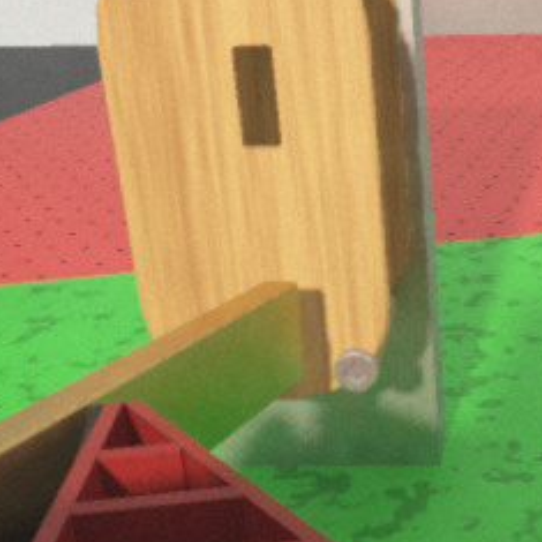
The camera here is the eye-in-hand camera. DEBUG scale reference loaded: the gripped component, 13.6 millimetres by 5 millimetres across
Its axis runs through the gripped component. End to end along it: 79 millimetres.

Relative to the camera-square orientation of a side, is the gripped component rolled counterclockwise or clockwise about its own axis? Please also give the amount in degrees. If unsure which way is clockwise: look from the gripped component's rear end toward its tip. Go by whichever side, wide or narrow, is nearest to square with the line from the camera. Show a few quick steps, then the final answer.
Across its tip, its midline runs from (281, 284) to (287, 374)
Square to the camera, that would run from (259, 290) to (310, 368)
So it's rolled about 32° clockwise
=> Clockwise, 32 degrees

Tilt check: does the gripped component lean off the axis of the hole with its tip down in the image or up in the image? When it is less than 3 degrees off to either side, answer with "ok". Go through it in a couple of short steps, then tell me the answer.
Tip at (284, 329)
50 mm back along its center line: (87, 458)
If it were straight, that would be at (180, 539)
The difference has a component of 68.6 px up in the image
At about 9.04 px/mm, that's 68.6 / 9.04 = 7.6 mm
Its rear end leans asin(7.6 / 50) = 9° that way, so its tip points down in the image
=> Down

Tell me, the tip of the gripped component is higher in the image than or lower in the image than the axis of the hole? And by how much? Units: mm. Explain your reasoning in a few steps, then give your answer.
Tip at (284, 329), hole at (256, 97)
Gap along the axis ≈ 12.6 mm
Pushed straight in, it lands at (301, 294)
Its miss has a component of 195.8 px down in the image
Scale that way ≈ 6.85 px/mm
Offset = 195.8 / 6.85 = 28.6 mm
=> Lower, 28.6 mm

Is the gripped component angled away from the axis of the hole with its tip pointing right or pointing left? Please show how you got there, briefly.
Tip at (284, 329)
50 mm back along its center line: (87, 458)
If it were straight, that would be at (180, 539)
The difference has a component of 90.4 px left
At about 10.22 px/mm, that's 90.4 / 10.22 = 8.8 mm
Its rear end leans asin(8.8 / 50) = 10° that way, so its tip points right
=> Right
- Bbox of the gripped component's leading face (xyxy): [268, 283, 301, 374]
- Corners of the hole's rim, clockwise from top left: (230, 45), (271, 43), (282, 147), (243, 149)
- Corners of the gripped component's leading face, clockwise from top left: (268, 283), (295, 284), (301, 374), (274, 373)
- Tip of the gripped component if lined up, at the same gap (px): (234, 119)
